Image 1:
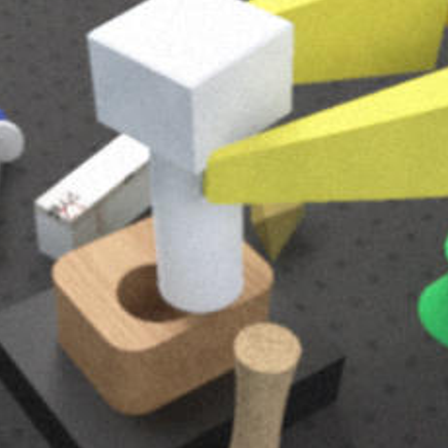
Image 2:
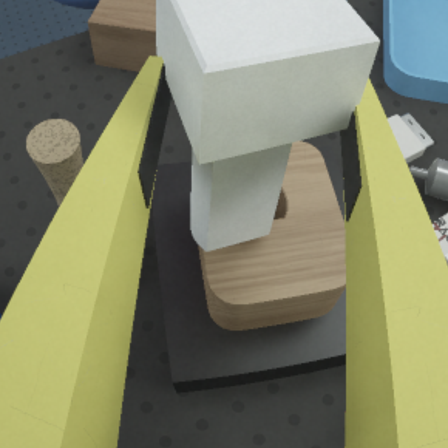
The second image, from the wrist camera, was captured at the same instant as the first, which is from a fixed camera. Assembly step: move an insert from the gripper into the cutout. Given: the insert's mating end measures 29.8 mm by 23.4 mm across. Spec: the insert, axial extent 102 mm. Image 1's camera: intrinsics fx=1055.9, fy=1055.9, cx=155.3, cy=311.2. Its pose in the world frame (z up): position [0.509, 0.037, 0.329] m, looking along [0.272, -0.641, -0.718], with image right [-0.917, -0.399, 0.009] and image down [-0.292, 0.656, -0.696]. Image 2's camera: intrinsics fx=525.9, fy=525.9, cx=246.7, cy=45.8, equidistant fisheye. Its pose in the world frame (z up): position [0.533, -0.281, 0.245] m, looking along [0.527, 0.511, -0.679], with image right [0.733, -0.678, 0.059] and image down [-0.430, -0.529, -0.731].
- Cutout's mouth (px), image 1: [158, 291]
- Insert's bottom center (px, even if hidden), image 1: [201, 284]
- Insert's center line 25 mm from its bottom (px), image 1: [198, 230]
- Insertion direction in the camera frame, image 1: [-0.01, 0.70, 0.72]
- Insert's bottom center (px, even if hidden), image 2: [230, 225]
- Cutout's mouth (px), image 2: [249, 203]
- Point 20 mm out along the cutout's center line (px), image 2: [252, 176]
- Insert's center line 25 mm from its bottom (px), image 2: [235, 187]
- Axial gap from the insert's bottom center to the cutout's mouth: 5.4 mm
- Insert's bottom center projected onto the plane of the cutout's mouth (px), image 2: [229, 231]
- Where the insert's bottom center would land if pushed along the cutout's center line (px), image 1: [200, 294]

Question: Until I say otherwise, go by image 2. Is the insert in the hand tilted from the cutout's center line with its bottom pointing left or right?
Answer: Left

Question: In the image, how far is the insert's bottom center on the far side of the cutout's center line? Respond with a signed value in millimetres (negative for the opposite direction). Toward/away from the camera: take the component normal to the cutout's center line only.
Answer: -13.8

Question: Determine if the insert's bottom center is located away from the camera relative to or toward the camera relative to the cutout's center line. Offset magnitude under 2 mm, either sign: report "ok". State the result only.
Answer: Toward

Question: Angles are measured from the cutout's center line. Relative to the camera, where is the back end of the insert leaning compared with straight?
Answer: Away from the camera

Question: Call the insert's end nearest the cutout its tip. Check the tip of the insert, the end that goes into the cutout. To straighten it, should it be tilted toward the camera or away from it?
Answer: Away from it

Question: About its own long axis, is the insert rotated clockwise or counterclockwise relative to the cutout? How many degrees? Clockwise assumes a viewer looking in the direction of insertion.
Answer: Counterclockwise, 10°

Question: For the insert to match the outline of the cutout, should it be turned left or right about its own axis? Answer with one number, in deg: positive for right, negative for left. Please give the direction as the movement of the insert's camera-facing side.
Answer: -10
